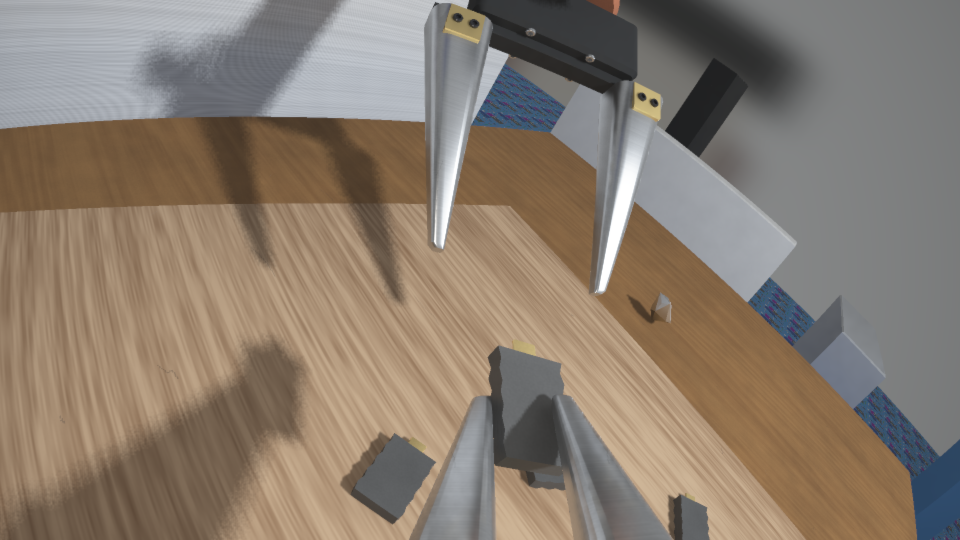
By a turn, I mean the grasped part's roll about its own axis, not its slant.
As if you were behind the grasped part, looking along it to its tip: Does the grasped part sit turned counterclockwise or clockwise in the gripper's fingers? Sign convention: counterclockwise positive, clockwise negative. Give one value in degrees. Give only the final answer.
-28

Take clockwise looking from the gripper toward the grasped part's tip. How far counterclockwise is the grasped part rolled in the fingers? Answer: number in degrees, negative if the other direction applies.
-28

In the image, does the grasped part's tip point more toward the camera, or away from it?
away
